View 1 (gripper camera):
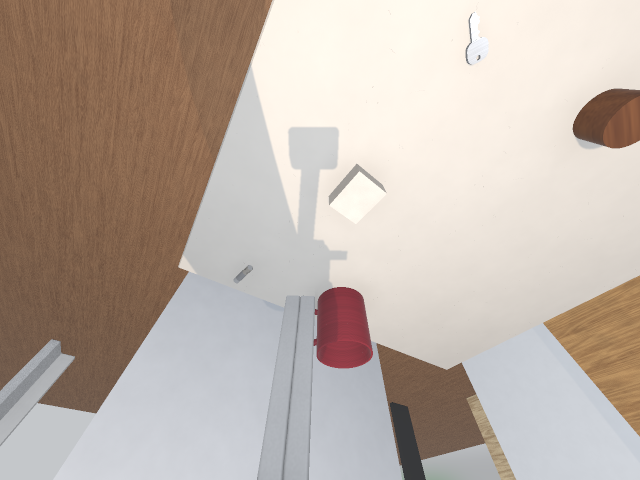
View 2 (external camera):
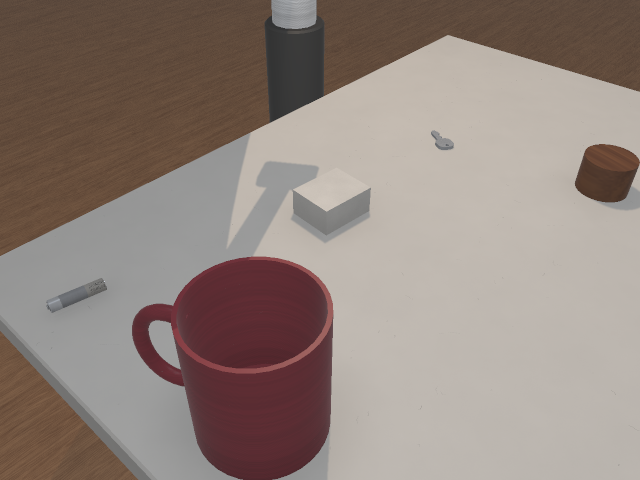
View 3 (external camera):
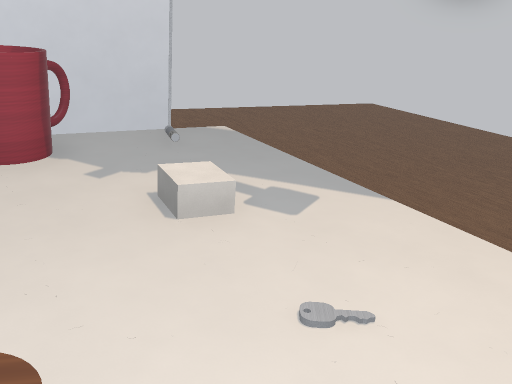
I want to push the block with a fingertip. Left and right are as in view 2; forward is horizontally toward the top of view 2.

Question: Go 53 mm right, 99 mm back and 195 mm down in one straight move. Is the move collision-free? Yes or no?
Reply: Yes
